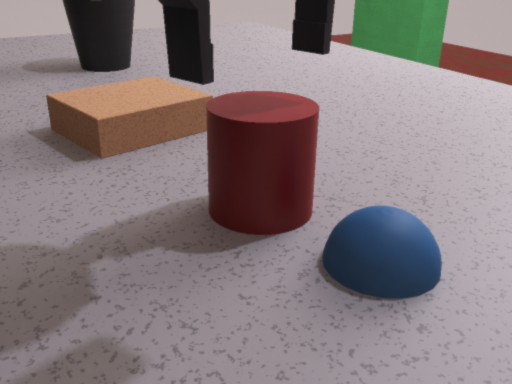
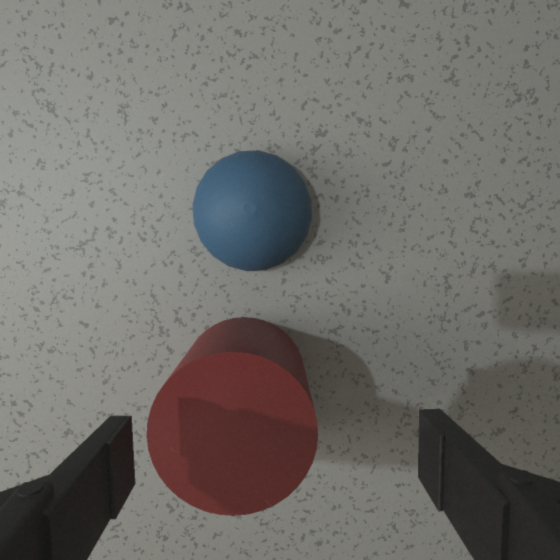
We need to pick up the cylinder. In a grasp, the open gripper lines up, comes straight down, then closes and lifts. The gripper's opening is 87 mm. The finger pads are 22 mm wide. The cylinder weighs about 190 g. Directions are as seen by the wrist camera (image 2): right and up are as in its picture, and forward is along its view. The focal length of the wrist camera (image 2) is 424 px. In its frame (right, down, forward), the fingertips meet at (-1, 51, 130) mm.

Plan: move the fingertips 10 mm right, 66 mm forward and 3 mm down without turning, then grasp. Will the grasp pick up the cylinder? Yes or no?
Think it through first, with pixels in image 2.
Open fingertips: (205, 398) and (392, 394)
Their height above the table: 27 mm
Way in: a finger hits the cylinder at (187, 465).
Answer: No

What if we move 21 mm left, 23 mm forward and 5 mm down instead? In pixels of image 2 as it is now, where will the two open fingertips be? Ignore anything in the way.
(97, 437) and (339, 432)
